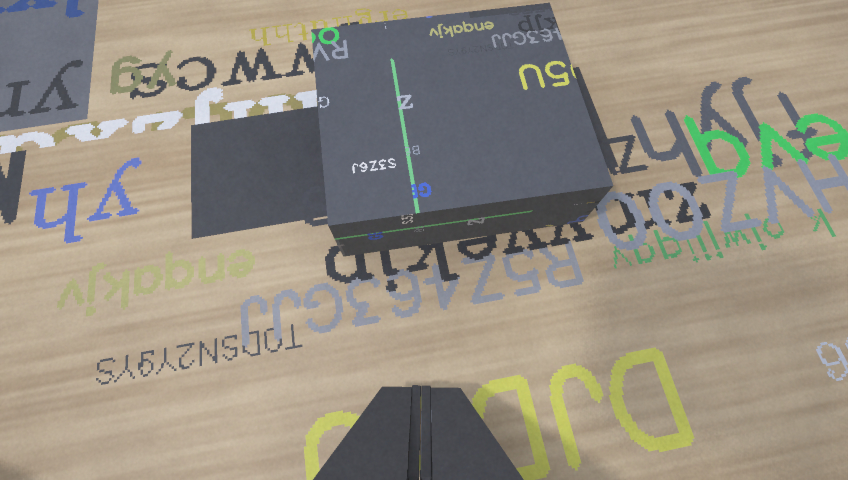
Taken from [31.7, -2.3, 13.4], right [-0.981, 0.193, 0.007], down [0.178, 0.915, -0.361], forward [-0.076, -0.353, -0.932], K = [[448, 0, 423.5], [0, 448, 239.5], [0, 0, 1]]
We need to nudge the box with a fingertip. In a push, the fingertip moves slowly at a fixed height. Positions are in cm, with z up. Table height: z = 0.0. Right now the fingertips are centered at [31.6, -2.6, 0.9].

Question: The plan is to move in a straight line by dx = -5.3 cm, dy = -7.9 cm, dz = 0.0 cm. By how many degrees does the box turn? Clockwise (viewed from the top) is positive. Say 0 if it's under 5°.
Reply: -31

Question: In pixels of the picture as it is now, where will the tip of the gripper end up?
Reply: [530, 121]

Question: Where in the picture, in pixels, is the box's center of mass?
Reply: [448, 127]

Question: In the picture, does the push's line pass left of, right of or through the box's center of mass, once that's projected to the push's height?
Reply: Right of it

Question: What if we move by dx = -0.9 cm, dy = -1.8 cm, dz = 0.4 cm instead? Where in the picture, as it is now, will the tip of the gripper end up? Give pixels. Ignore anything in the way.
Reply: [442, 324]

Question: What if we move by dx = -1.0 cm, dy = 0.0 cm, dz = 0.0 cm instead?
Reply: [459, 393]

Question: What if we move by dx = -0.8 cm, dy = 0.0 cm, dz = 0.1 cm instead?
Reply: [449, 396]

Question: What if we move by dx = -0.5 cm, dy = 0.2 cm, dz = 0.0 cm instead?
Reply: [440, 406]
